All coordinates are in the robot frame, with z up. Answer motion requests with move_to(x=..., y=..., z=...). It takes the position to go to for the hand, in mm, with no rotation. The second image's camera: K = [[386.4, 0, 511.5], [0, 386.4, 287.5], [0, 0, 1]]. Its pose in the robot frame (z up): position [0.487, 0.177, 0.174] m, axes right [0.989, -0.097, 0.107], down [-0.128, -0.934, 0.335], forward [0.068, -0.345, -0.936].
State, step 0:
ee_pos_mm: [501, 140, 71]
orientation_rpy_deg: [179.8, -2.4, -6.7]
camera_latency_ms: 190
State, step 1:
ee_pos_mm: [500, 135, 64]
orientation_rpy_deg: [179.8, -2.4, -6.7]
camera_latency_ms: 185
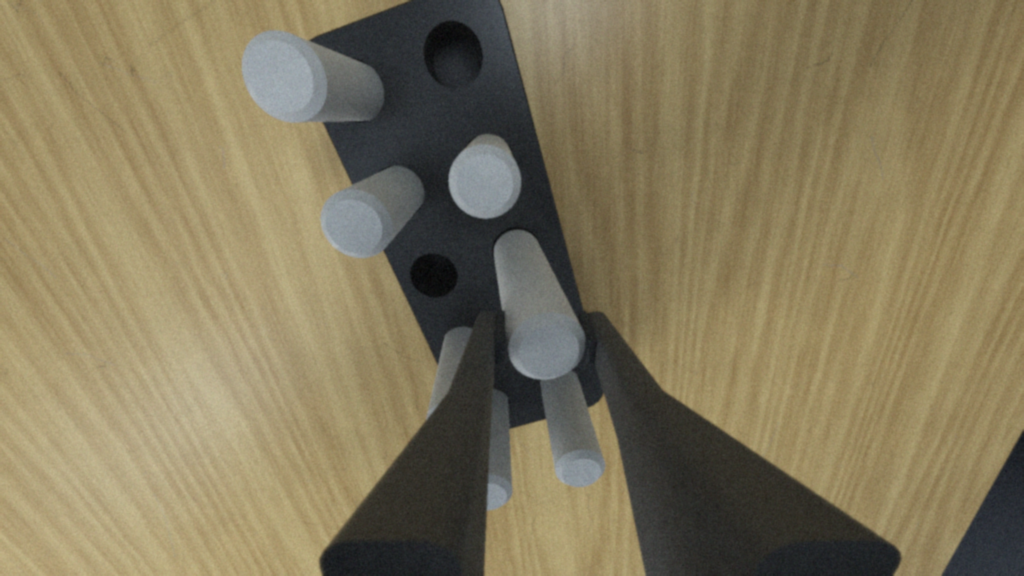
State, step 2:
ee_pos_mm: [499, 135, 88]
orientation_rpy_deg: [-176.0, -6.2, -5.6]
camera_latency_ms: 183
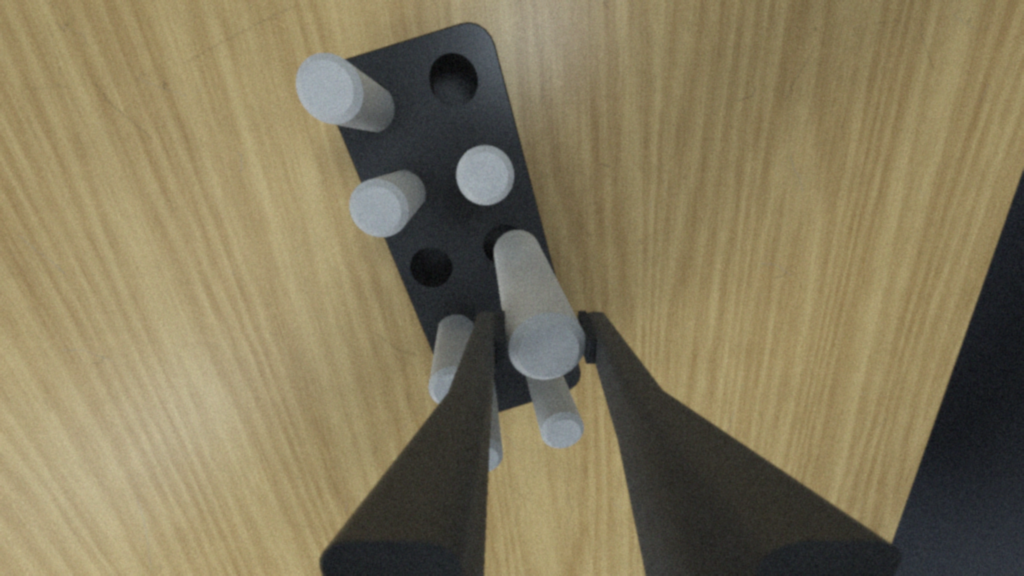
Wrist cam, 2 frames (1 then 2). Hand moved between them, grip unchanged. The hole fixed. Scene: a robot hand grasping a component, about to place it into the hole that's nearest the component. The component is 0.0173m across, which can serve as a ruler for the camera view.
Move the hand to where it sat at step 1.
move_to(x=500, y=135, z=64)
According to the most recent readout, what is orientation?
[-176.0, -6.2, -5.6]
